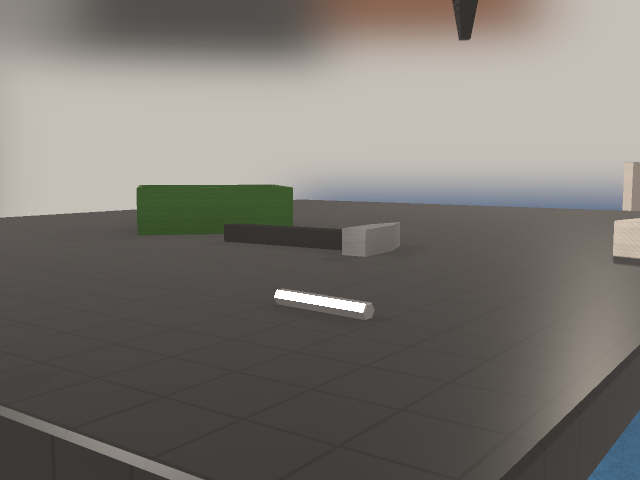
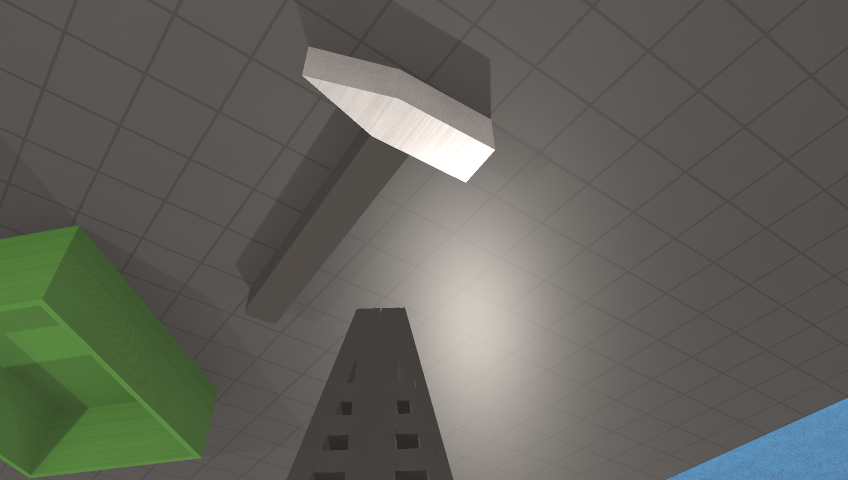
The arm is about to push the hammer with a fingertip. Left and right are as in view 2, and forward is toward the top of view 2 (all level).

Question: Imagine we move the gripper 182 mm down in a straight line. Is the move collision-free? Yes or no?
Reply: Yes
